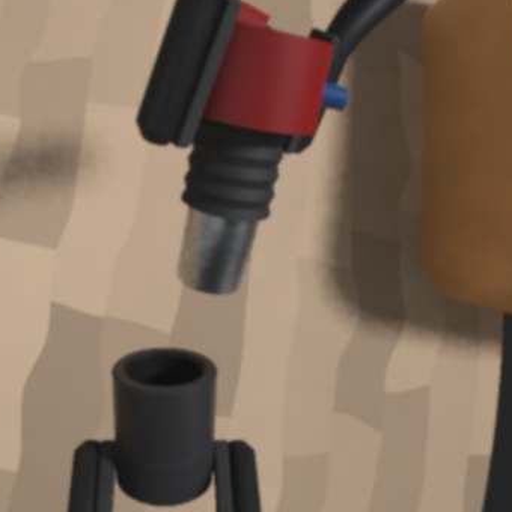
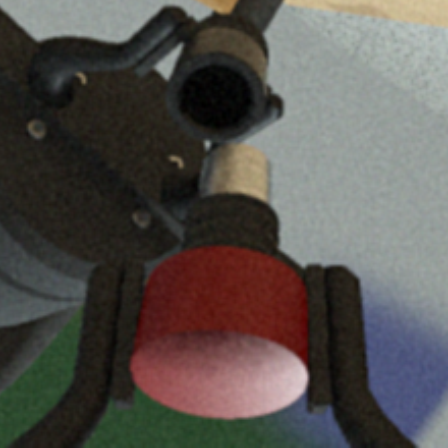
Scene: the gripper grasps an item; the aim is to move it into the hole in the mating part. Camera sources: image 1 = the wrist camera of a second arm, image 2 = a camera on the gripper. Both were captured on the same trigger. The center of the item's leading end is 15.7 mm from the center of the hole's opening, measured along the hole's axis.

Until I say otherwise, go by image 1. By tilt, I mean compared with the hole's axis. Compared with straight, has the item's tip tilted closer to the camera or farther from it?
Farther from the camera.

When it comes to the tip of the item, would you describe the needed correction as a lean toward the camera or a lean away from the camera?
Toward

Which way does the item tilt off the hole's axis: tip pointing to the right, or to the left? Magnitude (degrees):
10° left

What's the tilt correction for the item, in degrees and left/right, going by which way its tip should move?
10° right
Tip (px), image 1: (209, 279)
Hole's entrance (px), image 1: (164, 367)
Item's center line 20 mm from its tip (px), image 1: (235, 158)
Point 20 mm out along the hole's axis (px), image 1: (164, 252)
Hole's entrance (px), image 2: (215, 98)
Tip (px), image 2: (237, 168)
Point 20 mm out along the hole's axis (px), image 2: (202, 151)
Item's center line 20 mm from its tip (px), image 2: (229, 262)
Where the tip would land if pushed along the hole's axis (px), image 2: (243, 125)
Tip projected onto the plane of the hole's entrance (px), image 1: (207, 368)
